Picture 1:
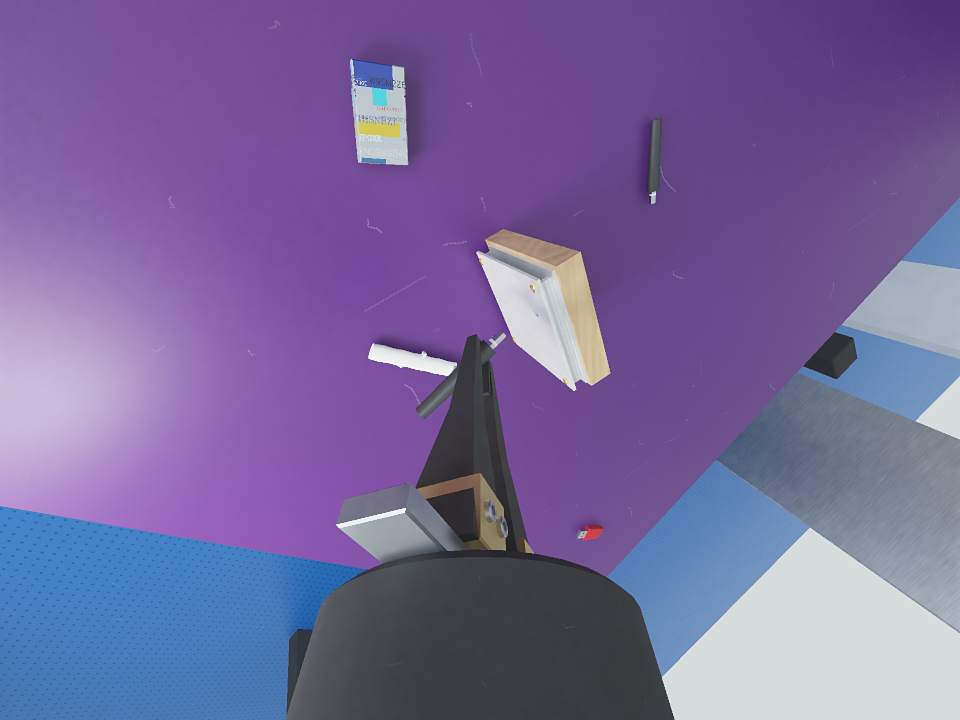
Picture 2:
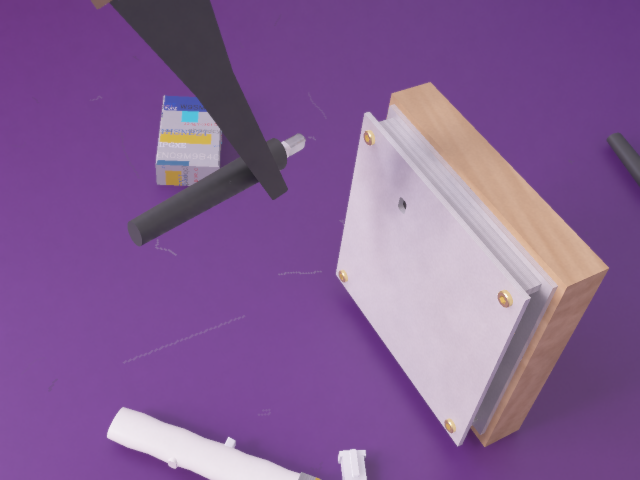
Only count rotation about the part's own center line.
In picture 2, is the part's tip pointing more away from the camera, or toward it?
Away
